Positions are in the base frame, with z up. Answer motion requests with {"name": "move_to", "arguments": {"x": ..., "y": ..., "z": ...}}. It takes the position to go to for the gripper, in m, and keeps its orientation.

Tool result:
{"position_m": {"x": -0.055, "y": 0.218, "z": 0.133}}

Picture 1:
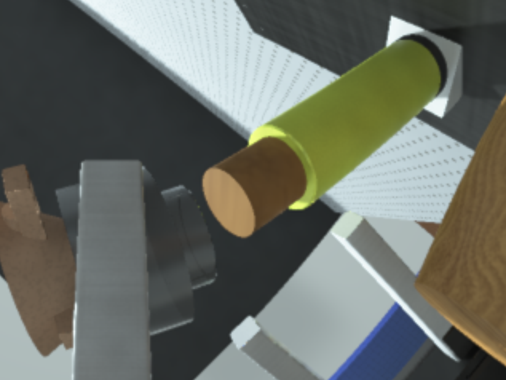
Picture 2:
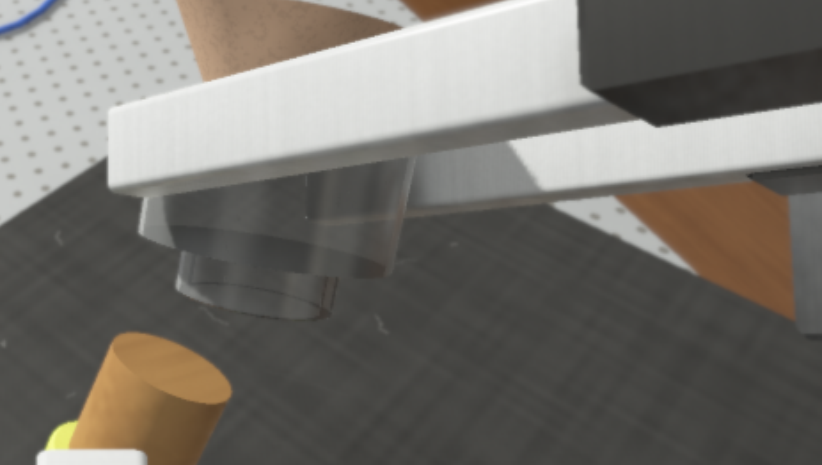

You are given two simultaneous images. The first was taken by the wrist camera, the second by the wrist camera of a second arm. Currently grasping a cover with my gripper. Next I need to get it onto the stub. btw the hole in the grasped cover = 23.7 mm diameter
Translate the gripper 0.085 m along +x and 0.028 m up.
{"name": "move_to", "arguments": {"x": 0.030, "y": 0.218, "z": 0.161}}
